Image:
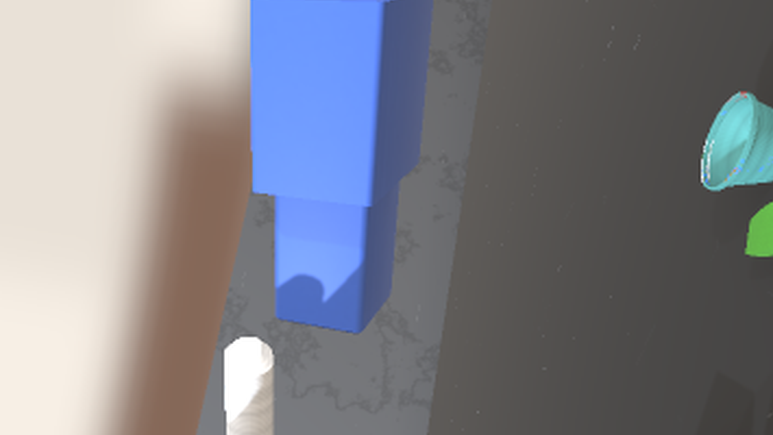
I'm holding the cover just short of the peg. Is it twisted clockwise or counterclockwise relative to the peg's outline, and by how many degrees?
Clockwise, 26 degrees.
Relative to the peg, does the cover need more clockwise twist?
No.
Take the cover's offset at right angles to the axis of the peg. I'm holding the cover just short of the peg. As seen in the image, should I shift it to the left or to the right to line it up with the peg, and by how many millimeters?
To the left, 10 mm
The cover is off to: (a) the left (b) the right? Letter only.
b
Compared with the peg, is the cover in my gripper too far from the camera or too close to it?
It's too far from the camera.
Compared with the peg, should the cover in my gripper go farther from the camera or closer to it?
It should go closer to the camera.
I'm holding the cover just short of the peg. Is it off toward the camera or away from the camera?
It's off away from the camera.
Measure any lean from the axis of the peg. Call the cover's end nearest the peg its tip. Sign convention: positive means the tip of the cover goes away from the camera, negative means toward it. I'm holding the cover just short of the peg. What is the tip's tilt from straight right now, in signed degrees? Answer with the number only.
-5
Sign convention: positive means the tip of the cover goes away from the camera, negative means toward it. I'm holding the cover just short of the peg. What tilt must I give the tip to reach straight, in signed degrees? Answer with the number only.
5
